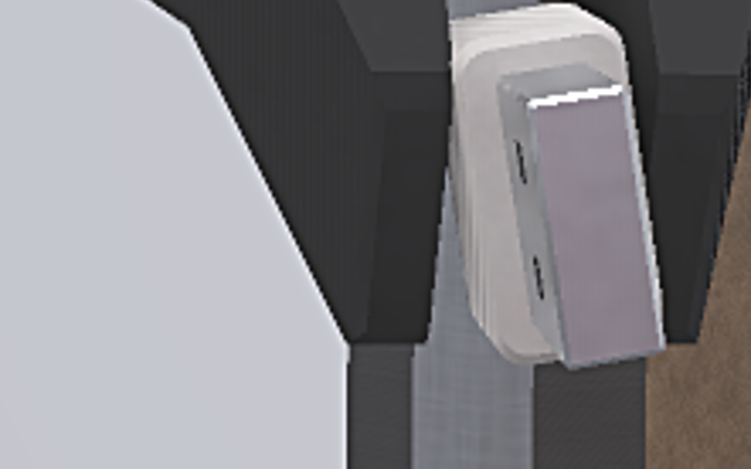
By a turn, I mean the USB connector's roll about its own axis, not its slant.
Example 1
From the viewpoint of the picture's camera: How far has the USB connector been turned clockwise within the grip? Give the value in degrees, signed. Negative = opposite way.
-10
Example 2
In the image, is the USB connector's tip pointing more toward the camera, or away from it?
Toward
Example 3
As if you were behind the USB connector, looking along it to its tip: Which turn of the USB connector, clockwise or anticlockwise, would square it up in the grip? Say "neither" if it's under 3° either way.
Anticlockwise
